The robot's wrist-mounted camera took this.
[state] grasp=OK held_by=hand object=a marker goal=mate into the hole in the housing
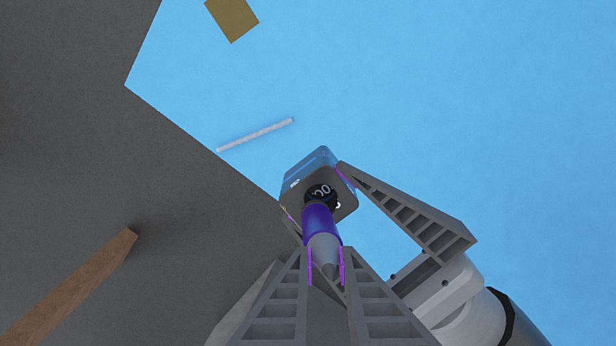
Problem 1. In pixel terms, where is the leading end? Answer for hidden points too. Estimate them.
(315, 214)
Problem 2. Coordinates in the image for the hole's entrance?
(321, 200)
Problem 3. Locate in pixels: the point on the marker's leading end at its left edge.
(302, 214)
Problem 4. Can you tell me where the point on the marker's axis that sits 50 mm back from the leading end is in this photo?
(320, 235)
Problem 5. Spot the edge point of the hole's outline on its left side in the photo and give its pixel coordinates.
(304, 201)
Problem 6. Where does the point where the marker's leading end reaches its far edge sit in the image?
(316, 227)
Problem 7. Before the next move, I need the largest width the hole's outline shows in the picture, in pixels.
34 px
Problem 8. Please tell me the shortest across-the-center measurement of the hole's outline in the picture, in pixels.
32 px
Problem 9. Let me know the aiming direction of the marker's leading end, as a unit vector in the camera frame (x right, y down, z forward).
[-0.04, -0.13, 0.99]
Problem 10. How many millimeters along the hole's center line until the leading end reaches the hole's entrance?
4.1 mm
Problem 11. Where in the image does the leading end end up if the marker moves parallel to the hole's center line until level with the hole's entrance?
(315, 211)
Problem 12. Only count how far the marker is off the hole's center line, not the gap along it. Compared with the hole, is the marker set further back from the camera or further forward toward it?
Further back
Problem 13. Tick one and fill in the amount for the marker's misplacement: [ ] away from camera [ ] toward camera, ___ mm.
Away from camera, 7.3 mm
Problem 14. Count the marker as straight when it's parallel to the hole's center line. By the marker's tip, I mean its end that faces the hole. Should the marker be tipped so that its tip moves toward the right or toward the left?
Its tip should move toward the right.
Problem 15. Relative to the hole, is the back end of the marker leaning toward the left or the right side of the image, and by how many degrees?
Toward the right side, 3.0 degrees
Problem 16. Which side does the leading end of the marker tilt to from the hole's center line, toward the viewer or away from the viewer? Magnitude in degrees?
Away, 7.9°
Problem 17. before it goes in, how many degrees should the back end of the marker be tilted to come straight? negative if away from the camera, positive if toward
-7.9°
